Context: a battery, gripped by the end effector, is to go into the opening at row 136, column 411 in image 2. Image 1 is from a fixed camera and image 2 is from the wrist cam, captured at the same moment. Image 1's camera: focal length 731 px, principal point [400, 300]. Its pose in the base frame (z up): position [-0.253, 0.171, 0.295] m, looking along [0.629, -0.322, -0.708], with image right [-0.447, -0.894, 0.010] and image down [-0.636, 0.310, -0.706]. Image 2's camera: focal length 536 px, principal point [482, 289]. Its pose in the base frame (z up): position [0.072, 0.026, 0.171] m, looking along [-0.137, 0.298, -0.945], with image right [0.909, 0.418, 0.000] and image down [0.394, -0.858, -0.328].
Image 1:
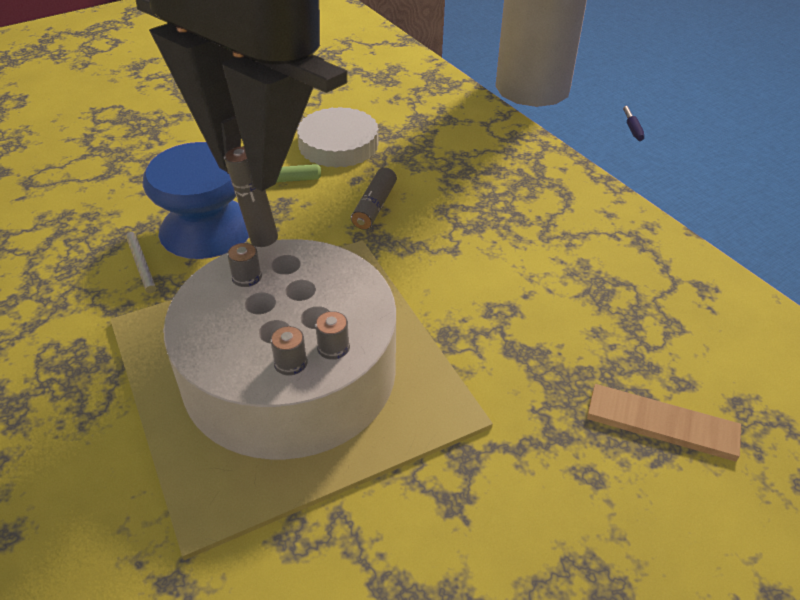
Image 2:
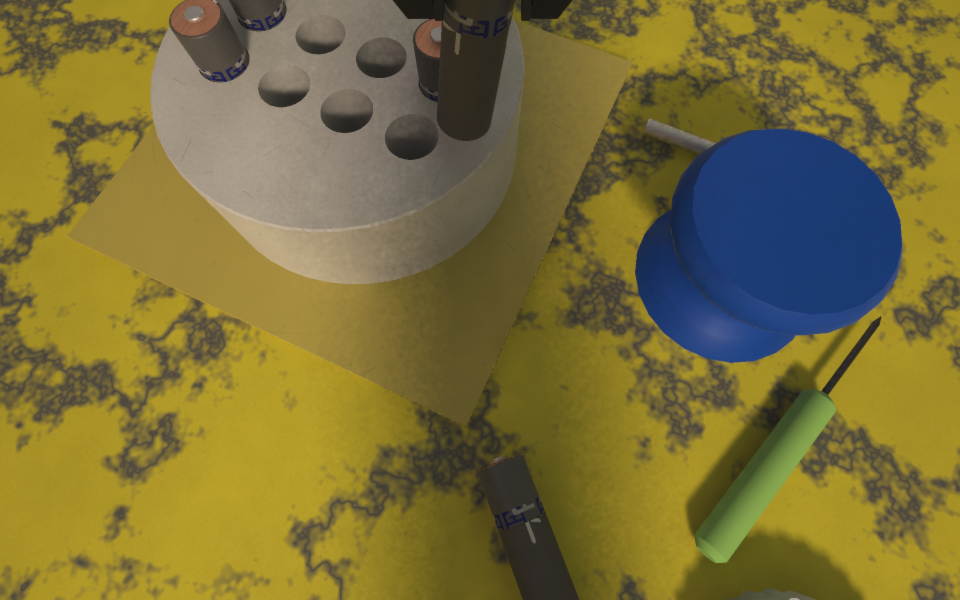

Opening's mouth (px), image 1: [285, 264]
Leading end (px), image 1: [264, 238]
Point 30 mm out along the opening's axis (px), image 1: [279, 218]
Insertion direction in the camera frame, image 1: [-0.01, 0.71, 0.71]
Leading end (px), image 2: [464, 119]
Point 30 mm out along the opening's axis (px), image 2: [394, 56]
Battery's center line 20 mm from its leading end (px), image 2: [471, 61]
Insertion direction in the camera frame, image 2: [0.00, 0.33, 0.94]
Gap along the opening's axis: 9 mm
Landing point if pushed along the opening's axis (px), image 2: [465, 138]
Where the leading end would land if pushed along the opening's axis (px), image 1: [266, 251]
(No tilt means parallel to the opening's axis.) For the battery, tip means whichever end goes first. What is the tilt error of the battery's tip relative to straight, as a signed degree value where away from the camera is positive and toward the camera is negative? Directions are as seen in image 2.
-2°
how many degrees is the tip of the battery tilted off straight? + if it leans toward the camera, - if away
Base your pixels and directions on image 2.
+2°
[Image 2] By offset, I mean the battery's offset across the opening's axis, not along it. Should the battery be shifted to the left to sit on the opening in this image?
Yes
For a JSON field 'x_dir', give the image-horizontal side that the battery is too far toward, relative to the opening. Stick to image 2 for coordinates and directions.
right
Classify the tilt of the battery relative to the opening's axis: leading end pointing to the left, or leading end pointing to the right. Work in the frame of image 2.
Left
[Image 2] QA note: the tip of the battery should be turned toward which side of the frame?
Right
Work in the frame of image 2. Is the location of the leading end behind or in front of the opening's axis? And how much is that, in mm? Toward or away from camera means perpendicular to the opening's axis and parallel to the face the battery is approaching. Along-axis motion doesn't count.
3 mm in front
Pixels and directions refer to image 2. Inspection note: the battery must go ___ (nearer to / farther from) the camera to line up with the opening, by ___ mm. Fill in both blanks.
Farther from, 3 mm
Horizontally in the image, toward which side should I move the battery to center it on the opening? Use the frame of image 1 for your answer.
The right.
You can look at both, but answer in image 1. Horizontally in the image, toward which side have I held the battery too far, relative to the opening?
The left.
